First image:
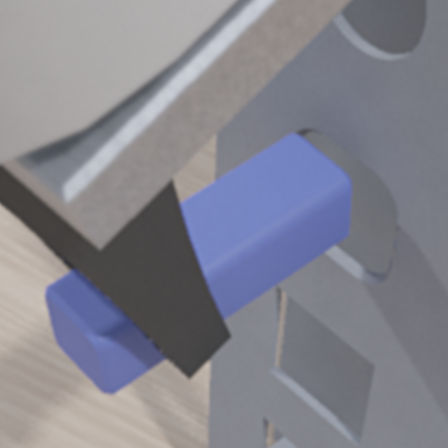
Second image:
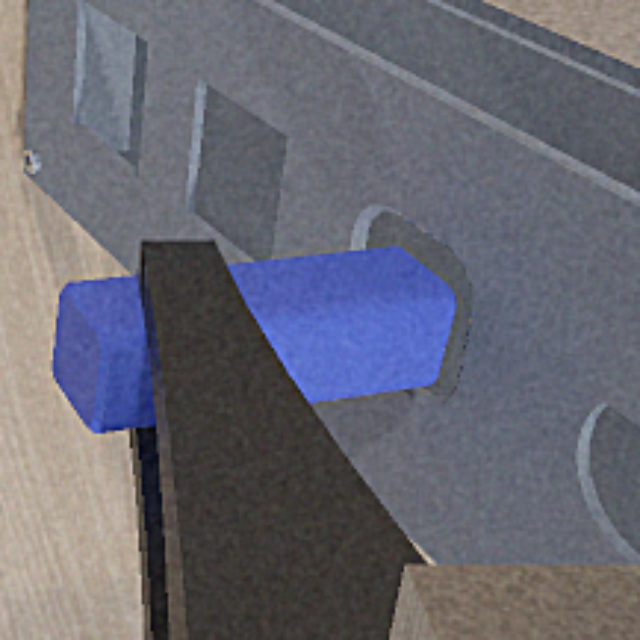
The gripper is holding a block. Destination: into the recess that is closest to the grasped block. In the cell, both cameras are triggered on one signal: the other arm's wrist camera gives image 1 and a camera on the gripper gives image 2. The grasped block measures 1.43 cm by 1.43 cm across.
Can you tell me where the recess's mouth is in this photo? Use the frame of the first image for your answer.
[340, 207]
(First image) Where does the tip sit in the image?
[323, 183]
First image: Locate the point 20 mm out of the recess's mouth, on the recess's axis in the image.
[246, 269]
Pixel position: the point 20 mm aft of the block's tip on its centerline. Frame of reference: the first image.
[222, 249]
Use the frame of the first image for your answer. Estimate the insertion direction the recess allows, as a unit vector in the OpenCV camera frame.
[0.73, -0.52, 0.45]
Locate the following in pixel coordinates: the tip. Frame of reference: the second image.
[417, 314]
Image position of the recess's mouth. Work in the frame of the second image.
[403, 304]
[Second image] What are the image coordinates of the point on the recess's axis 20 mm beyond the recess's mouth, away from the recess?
[274, 335]
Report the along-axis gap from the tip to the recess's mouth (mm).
2.3
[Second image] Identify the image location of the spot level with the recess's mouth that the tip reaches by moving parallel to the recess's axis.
[432, 310]
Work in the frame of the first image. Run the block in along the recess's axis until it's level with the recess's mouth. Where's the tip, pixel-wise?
[333, 176]
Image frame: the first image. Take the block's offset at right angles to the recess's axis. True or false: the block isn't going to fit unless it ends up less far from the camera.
False
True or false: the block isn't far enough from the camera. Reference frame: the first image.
True
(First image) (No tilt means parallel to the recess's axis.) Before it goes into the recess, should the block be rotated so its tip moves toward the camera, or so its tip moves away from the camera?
It should be rotated so its tip moves away from the camera.
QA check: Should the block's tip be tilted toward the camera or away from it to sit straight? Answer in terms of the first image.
The tip should be tilted 6° away from the camera.
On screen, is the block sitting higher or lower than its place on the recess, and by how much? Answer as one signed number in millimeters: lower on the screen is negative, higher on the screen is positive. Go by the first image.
+4.6 mm
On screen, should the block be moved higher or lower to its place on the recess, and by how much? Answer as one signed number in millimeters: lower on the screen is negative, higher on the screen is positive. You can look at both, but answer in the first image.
-4.6 mm
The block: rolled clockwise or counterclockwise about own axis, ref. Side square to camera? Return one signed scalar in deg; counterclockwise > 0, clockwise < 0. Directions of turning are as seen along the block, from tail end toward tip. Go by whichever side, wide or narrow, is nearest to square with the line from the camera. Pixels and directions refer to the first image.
34
